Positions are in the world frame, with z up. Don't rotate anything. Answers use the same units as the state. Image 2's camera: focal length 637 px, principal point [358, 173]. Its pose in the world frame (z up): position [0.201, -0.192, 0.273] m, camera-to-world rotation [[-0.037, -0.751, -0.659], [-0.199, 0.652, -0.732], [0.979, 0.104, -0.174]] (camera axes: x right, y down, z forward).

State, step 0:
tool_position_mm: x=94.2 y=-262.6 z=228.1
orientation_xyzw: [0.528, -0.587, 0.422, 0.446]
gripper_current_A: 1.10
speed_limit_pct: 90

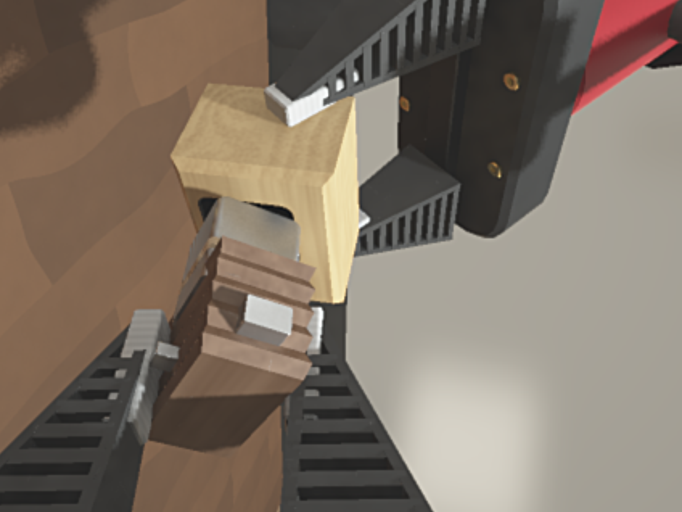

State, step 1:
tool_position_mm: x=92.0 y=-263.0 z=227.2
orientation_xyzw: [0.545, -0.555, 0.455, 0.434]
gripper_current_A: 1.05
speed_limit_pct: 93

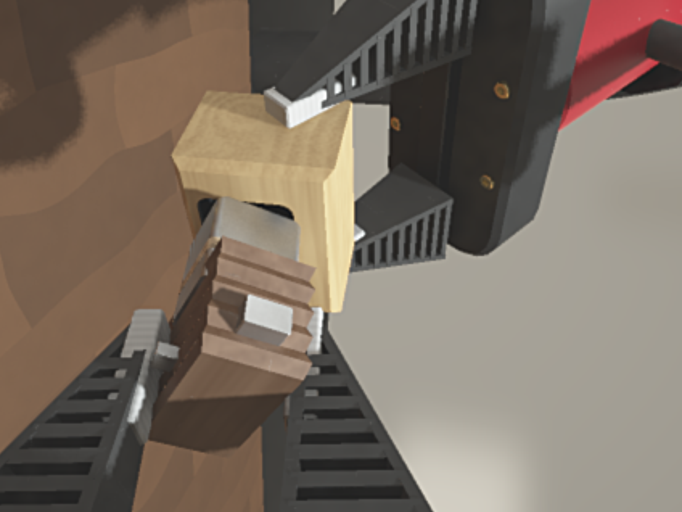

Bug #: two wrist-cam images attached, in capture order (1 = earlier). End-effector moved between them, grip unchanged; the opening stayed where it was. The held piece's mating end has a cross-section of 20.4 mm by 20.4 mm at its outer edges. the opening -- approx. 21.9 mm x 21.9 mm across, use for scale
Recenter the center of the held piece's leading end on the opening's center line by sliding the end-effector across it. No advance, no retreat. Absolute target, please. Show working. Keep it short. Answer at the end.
Now at x=92.0 y=-263.0 z=227.2
Move by x=-2.6 y=0.0 z=0.0
x: 92.0 - 2.6 = 89.4
y: -263.0 + 0.0 = -263.0
z: 227.2 + 0.0 = 227.2
So: x=89.4 y=-263.0 z=227.2
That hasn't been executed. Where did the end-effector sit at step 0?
x=94.2 y=-262.6 z=228.1
